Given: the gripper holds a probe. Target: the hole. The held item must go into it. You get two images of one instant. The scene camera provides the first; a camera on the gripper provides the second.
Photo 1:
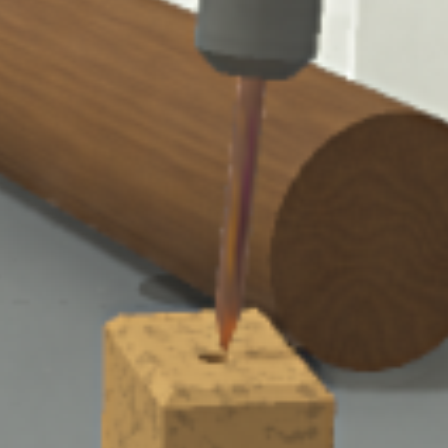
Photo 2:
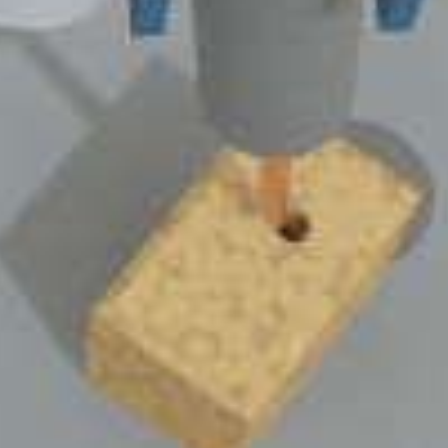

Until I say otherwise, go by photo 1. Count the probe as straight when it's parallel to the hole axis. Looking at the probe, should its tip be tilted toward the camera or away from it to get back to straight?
away
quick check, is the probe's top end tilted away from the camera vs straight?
yes
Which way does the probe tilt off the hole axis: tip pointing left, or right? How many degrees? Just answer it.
left, 4°
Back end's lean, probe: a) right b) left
a
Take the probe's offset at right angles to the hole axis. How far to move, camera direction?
1.3 mm toward the camera.
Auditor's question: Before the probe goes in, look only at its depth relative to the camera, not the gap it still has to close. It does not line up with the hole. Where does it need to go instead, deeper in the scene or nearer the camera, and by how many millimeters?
Nearer the camera, 1.3 mm
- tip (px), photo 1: (223, 352)
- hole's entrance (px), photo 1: (213, 358)
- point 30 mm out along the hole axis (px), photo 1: (224, 27)
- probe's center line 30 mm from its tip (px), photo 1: (258, 19)
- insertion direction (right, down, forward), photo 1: [-0.01, 0.91, 0.41]
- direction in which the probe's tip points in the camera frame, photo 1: [-0.09, 0.94, 0.33]
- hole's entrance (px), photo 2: (293, 226)
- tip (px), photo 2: (275, 226)
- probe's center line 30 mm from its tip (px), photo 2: (276, 70)
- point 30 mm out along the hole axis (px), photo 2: (349, 68)
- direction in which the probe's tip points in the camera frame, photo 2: [0.04, 0.55, 0.83]
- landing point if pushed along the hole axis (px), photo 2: (274, 227)
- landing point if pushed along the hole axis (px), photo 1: (223, 354)
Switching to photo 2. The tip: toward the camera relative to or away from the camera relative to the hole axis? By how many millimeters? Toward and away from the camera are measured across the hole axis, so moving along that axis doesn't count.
toward, 0.6 mm
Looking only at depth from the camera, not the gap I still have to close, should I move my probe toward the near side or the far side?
Toward the far side.
